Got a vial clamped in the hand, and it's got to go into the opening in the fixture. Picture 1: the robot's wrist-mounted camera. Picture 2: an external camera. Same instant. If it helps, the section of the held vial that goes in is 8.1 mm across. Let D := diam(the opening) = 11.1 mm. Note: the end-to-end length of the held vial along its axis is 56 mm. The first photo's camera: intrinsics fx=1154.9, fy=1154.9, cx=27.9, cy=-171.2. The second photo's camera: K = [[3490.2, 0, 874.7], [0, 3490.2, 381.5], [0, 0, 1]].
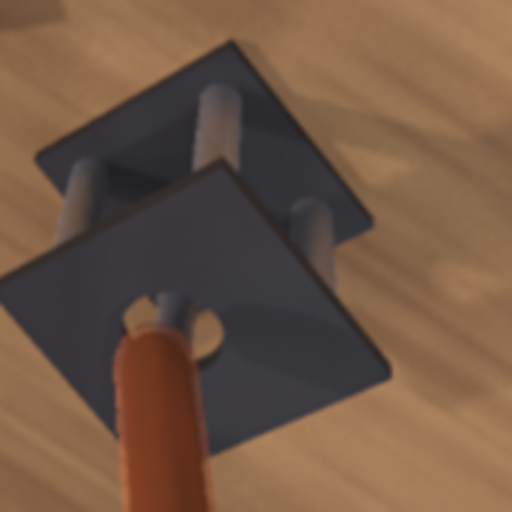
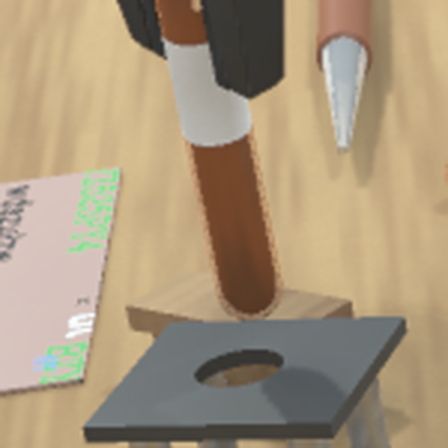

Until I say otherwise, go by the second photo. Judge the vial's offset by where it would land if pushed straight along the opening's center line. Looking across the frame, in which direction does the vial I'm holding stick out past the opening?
To the right.

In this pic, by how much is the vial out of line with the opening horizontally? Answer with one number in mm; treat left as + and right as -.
-3.1 mm

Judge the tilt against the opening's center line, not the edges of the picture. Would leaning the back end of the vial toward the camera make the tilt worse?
Yes

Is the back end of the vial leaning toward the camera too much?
Yes

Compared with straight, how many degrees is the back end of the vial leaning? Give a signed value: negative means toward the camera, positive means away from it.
-11.7°

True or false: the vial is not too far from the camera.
False
